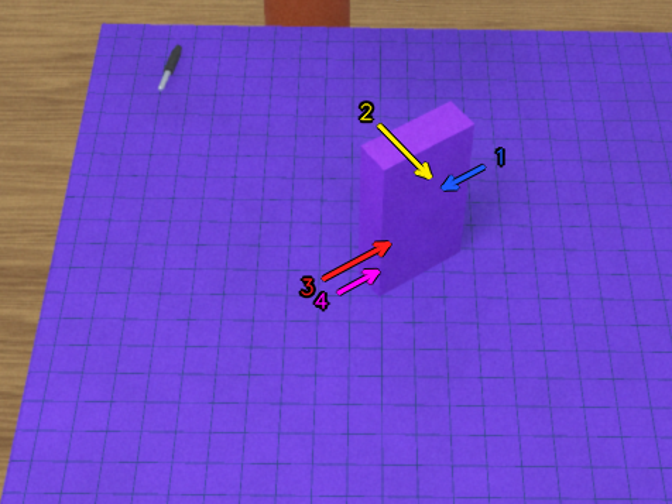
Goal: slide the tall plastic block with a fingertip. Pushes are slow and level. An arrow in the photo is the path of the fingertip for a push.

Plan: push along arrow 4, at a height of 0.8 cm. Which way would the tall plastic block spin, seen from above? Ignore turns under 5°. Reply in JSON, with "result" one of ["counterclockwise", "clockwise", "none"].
{"result": "none"}
